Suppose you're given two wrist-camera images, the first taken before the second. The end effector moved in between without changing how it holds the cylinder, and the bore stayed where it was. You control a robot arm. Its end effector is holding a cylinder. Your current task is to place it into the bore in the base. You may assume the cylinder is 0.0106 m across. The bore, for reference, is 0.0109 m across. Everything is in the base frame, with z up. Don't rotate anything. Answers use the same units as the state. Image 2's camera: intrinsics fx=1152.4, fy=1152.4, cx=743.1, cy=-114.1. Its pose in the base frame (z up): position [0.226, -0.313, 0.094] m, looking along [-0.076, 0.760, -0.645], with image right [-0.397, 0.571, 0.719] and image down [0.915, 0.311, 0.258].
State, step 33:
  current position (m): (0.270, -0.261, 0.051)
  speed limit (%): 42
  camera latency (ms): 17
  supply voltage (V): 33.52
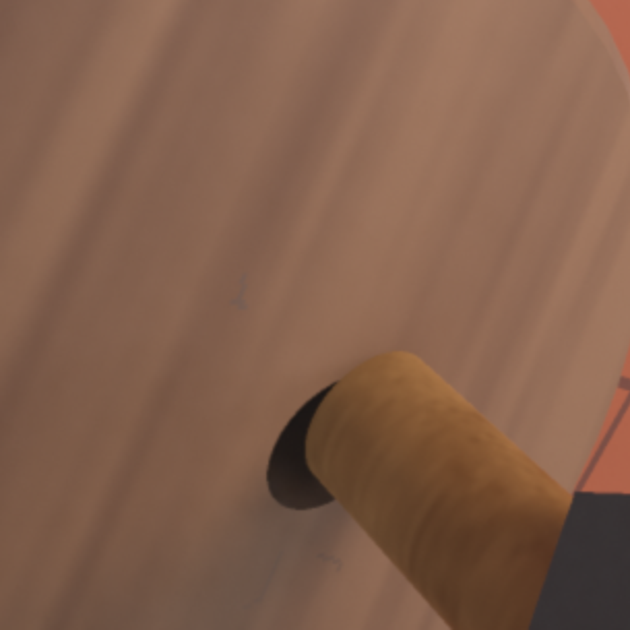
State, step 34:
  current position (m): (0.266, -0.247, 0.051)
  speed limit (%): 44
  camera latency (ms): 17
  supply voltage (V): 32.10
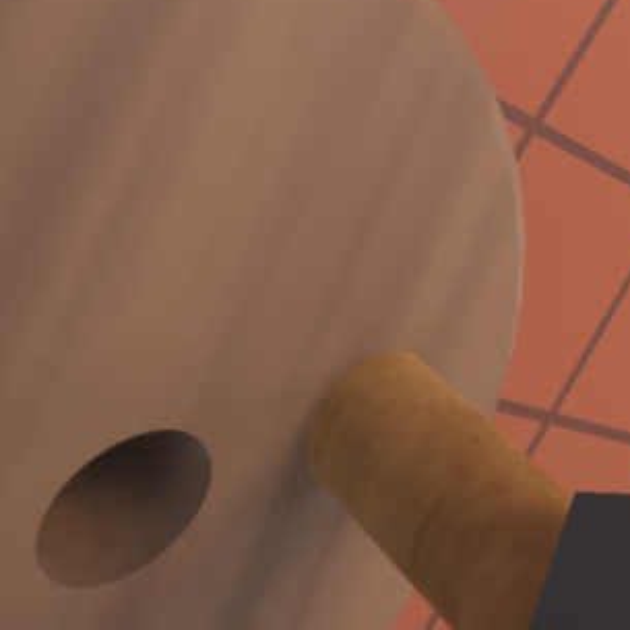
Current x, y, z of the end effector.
(0.266, -0.247, 0.051)
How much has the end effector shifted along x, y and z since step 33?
(-0.004, 0.014, 0.000)
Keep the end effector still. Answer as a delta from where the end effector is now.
(0.000, 0.000, 0.000)
